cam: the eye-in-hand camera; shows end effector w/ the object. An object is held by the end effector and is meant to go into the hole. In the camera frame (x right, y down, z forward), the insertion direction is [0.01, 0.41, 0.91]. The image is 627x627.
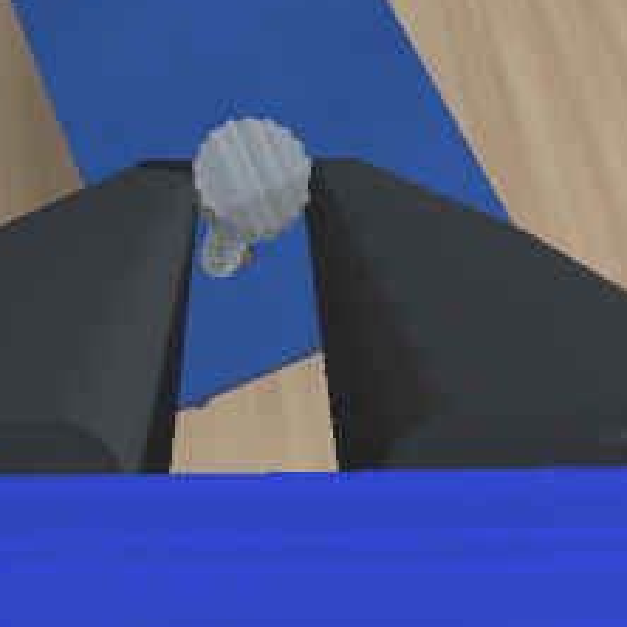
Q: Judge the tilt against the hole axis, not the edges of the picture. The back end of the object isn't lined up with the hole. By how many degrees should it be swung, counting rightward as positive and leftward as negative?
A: -8.3°
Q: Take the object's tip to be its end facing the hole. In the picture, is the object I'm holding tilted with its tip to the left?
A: Yes
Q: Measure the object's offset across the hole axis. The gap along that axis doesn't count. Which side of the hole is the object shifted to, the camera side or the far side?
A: The camera side, 11 mm.
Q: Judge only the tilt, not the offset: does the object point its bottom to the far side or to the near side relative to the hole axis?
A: Far side
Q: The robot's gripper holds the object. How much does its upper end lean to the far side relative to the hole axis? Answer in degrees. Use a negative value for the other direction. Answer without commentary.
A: -5.4
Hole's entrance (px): (235, 249)
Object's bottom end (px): (219, 259)
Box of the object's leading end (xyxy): [199, 240, 238, 277]
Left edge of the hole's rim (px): (217, 251)
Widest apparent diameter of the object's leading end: 39 px
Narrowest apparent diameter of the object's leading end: 37 px
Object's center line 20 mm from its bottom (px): (235, 218)
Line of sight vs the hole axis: 20.7 deg
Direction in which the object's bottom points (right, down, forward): [-0.15, 0.34, 0.93]
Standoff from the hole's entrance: 27 mm
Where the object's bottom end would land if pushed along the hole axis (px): (226, 312)
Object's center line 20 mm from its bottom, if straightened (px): (212, 207)
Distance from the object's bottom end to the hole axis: 12 mm
